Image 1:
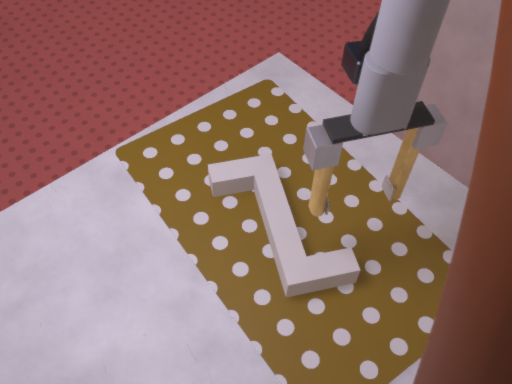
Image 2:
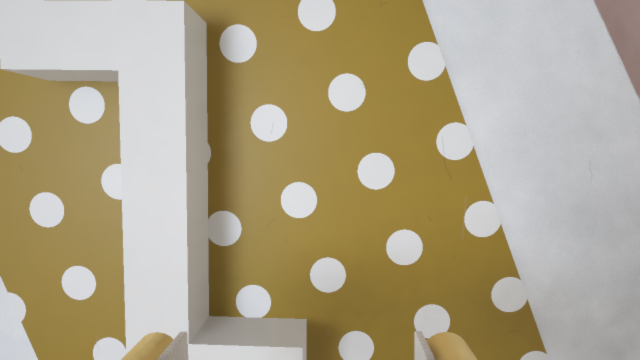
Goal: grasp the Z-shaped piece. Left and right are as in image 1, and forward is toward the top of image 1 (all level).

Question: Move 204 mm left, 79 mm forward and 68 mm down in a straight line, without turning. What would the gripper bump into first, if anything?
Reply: The Z-shaped piece
